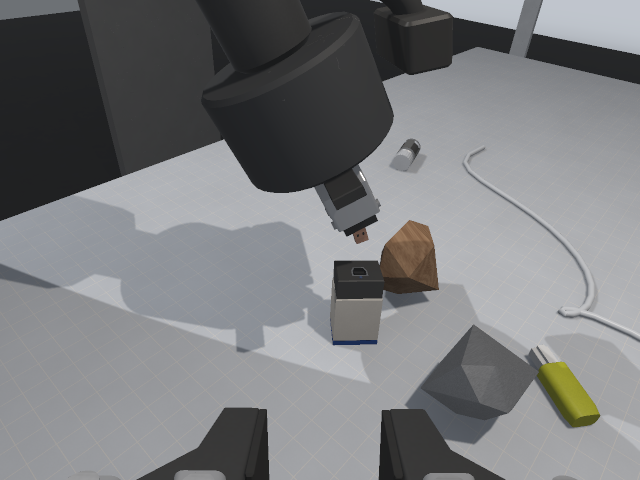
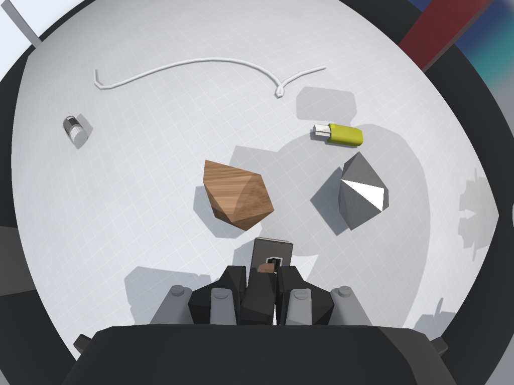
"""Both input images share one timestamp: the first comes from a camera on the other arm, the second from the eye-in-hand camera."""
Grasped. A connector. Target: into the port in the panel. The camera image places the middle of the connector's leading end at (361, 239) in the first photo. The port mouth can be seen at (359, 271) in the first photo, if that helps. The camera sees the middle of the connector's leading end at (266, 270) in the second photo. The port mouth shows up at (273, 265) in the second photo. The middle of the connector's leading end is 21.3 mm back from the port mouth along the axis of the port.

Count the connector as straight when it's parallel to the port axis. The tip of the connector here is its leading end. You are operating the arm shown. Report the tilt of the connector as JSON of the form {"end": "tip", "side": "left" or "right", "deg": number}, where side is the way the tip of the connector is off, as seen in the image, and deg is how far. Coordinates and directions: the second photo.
{"end": "tip", "side": "right", "deg": 5}
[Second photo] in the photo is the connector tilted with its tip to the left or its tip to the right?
right
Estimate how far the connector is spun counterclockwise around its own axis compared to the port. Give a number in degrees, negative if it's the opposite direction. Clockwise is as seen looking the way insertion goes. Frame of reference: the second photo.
8
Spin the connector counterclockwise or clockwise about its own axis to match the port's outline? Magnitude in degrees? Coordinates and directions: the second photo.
clockwise, 8 deg
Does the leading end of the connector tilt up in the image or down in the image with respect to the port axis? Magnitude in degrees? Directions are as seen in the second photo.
up, 18 deg
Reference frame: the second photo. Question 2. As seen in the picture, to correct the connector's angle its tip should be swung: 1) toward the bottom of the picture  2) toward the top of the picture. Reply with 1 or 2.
1
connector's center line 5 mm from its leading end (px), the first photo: (359, 232)
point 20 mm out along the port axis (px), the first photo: (361, 244)
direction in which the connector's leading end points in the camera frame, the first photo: [0.29, 0.83, 0.48]
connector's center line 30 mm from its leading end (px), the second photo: (259, 306)
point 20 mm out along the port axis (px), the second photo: (274, 270)
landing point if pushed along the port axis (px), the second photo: (267, 264)
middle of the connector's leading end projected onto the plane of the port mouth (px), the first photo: (358, 268)
